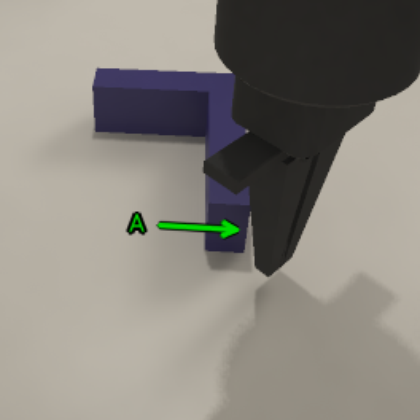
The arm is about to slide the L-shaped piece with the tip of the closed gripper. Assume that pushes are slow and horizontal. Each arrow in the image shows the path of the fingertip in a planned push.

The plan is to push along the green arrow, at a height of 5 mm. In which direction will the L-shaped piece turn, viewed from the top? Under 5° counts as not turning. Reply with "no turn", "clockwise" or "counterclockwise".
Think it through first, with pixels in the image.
The push goes from (160, 225) to (236, 229).
In the image, it goes mostly right.
The center of mass is at (195, 133). Projected to the push's height, it's at (194, 148).
The push's line passes below the center of mass.
Pushing right, below the center of mass, turns it counterclockwise.
Answer: counterclockwise
